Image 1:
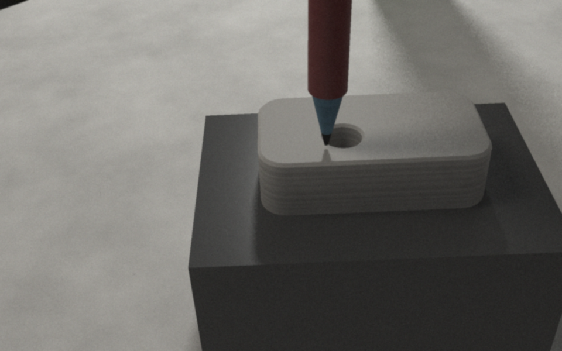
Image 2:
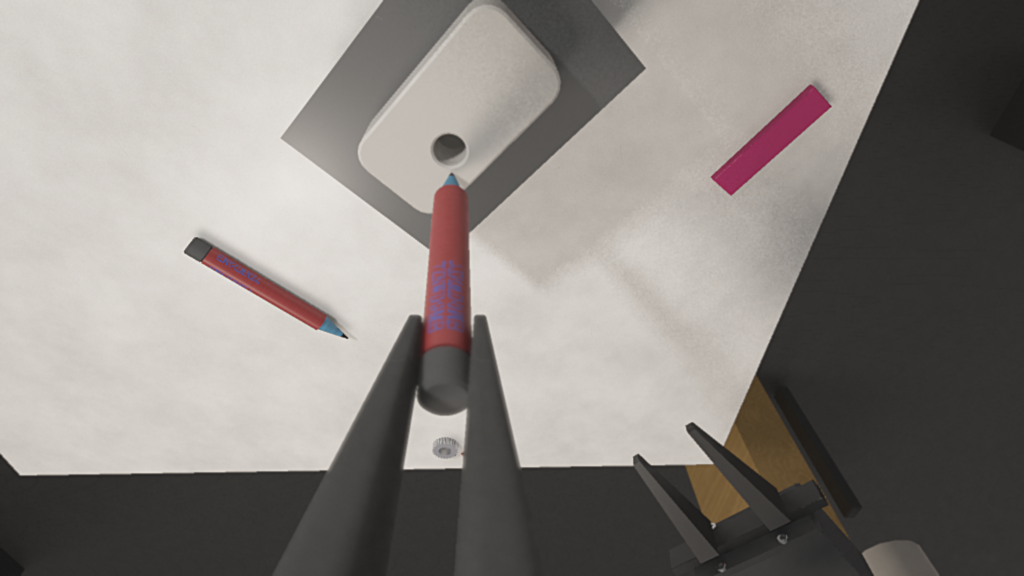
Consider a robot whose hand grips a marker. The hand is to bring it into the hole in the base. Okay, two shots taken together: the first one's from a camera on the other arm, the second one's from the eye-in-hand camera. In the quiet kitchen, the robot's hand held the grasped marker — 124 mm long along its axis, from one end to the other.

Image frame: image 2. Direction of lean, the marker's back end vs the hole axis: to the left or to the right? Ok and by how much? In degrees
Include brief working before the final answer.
Leading end at (451, 173)
50 mm back along its center line: (450, 235)
If it were straight, that would be at (444, 234)
The difference has a component of 5.5 px to the right
At about 2.89 px/mm, that's 5.5 / 2.89 = 1.9 mm
Its back end leans asin(1.9 / 50) = 2° that way, so its leading end points to the left
Final answer: 2° right
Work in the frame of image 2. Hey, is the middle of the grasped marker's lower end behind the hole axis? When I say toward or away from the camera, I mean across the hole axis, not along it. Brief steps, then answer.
Image 2: leading end at (451, 173), hole at (449, 150)
Image 1: leading end at (326, 144), hole at (342, 135)
Let g be the gap along the axis, d the offset away from image 2's camera, and s the offset to the right in image 2
s ≈ 2.1 mm
In image 2 it looks 9.2 mm out along the axis: 0.38 g + 0.93 d - 0.01 s = 9.2
In image 1 it looks -3.3 mm out along the axis: 0.82 g - 0.37 d - 0.44 s = -3.3
Solving: g = 1.3 mm, d = 9.4 mm
Final answer: yes
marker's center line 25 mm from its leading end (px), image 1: (327, 85)
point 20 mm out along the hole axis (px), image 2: (446, 171)
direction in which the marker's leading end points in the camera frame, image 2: [-0.07, -0.61, 0.79]
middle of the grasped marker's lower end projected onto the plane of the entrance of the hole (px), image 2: (451, 172)
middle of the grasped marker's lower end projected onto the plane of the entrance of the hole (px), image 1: (326, 147)
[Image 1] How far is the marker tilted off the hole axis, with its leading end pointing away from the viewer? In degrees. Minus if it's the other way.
2
